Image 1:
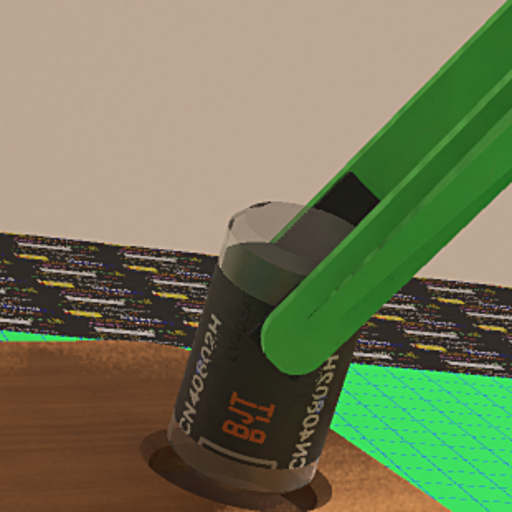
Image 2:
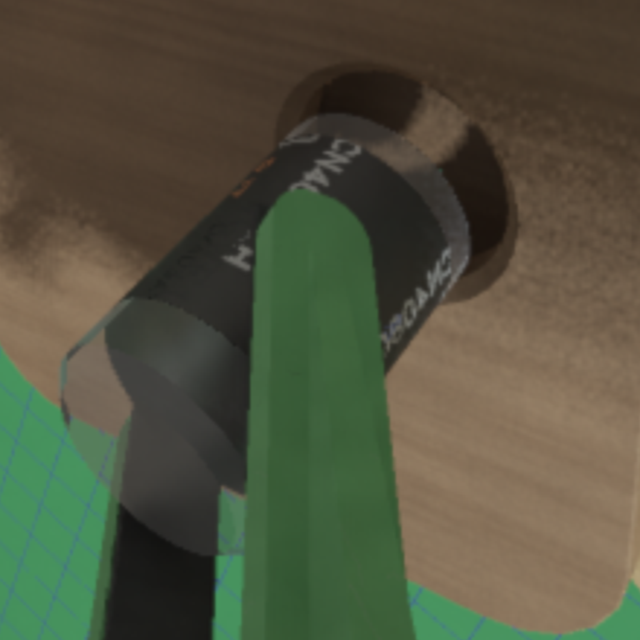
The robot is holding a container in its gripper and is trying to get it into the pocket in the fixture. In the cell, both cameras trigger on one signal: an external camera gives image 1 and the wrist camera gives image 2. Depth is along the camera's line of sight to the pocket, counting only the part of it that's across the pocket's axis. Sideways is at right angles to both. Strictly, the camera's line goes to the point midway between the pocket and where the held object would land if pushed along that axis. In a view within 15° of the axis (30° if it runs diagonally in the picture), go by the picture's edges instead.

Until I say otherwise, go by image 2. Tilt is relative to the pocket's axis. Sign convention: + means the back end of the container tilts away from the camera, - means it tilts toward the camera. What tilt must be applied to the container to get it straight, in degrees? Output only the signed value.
-8
